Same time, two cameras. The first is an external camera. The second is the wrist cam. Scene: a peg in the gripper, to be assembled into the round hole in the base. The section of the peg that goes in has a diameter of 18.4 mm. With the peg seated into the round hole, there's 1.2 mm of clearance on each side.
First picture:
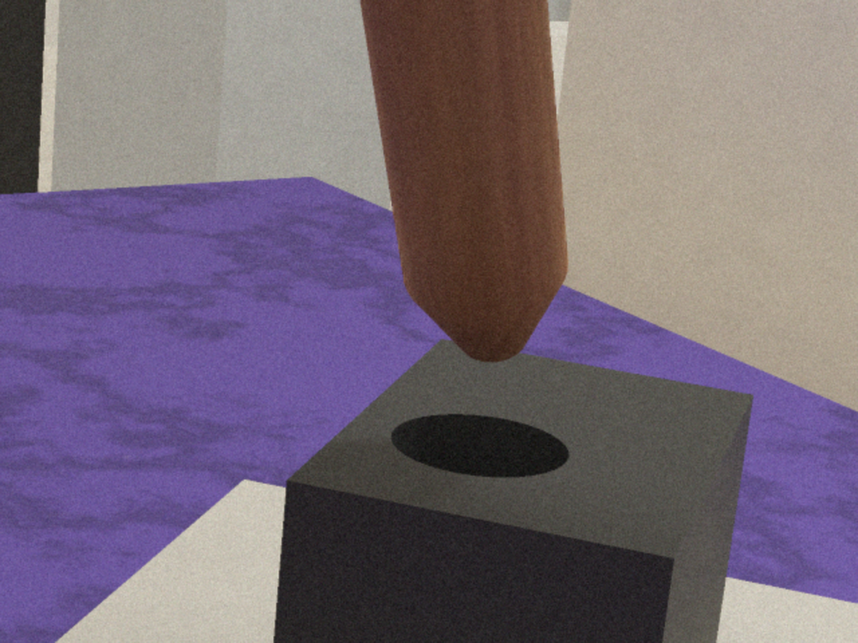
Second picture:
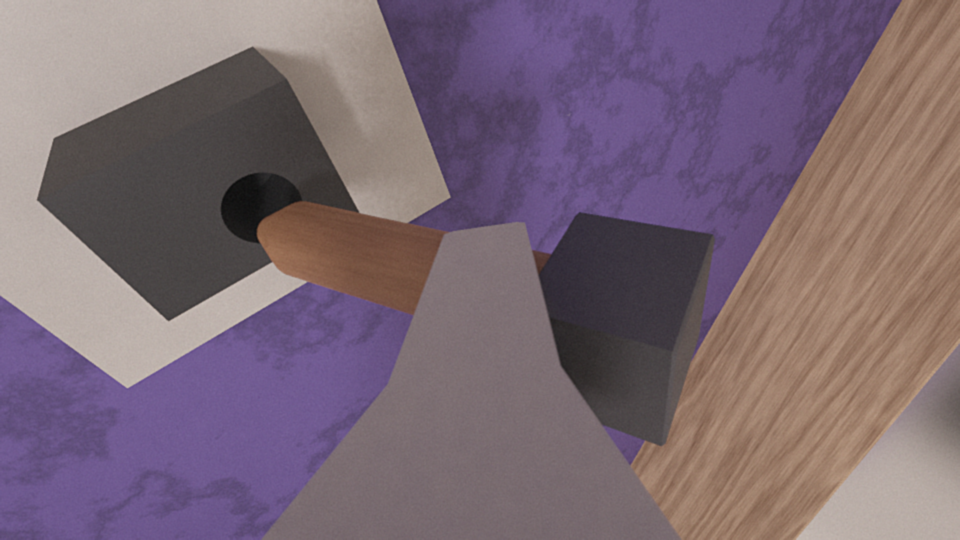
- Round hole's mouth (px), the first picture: [480, 444]
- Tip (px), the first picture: [493, 338]
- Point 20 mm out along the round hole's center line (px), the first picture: [498, 278]
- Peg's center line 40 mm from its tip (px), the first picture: [460, 55]
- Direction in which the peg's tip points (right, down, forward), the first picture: [0.10, 0.72, 0.69]
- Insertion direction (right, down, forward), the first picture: [-0.10, 0.95, 0.29]
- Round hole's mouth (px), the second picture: [263, 209]
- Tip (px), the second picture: [270, 231]
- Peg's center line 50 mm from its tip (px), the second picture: [432, 274]
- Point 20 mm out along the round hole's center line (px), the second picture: [280, 243]
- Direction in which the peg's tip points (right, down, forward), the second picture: [-0.86, -0.21, 0.47]
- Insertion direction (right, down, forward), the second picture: [-0.51, -0.50, 0.70]
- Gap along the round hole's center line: 12.7 mm
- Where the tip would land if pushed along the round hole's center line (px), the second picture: [260, 210]
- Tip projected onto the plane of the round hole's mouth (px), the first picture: [482, 442]

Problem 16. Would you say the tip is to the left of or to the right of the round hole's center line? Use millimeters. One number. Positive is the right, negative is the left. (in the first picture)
0.2

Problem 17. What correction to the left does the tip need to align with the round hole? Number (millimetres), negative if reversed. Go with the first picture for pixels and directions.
0.2

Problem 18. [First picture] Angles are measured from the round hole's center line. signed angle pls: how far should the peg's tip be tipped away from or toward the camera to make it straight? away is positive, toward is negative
-28.0°

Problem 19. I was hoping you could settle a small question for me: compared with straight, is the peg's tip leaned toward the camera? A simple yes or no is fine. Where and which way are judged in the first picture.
No

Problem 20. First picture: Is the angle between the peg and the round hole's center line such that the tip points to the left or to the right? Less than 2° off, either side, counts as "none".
Right

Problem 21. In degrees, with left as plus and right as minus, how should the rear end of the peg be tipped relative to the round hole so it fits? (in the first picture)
-9.3°

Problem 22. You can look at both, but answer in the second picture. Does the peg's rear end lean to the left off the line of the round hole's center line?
No
